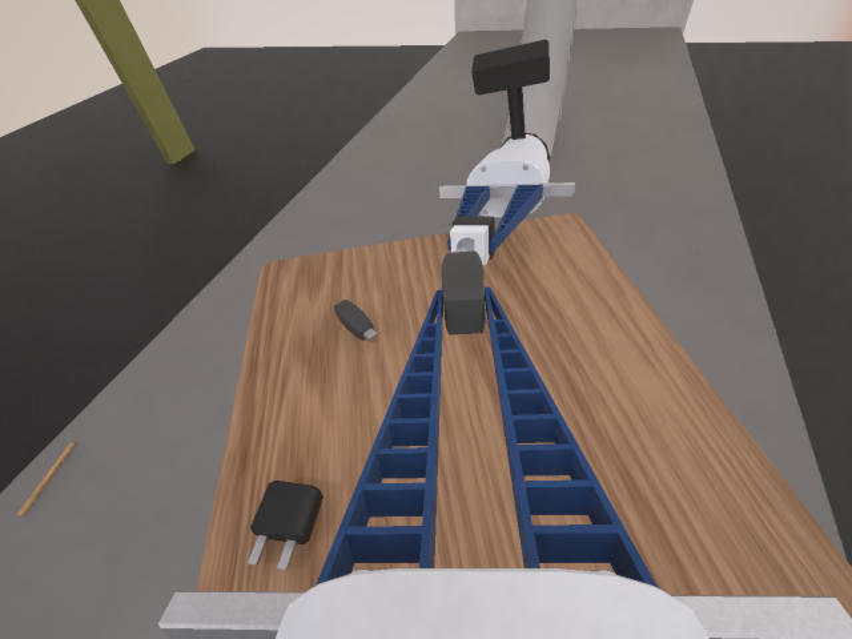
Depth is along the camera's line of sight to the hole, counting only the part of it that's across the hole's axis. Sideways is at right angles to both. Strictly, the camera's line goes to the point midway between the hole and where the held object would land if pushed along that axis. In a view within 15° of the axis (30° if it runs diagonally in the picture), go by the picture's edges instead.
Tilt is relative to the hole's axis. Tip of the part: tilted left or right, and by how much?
Left by 12°
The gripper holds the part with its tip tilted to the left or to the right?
The tip is tilted to the left.
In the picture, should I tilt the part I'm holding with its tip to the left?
No
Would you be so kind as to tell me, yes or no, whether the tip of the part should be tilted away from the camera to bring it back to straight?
No
